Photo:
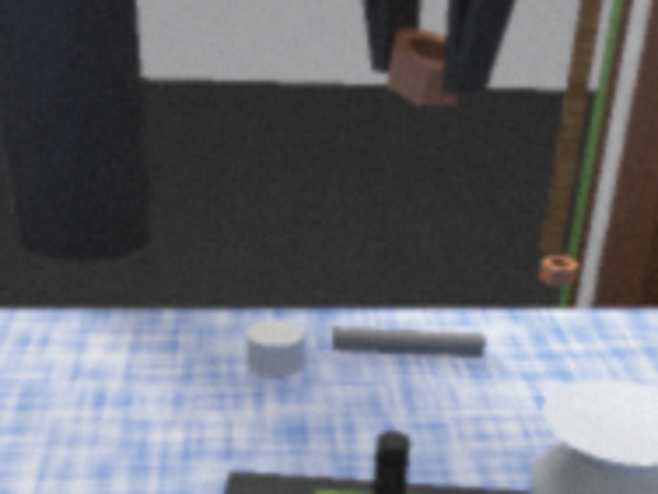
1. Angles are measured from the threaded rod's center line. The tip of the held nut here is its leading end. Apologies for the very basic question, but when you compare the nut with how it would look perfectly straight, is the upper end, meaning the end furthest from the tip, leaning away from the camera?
No
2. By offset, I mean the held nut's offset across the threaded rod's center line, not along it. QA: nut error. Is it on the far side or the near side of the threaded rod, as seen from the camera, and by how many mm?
Far side, 5.0 mm
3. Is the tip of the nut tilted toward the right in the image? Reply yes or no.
no
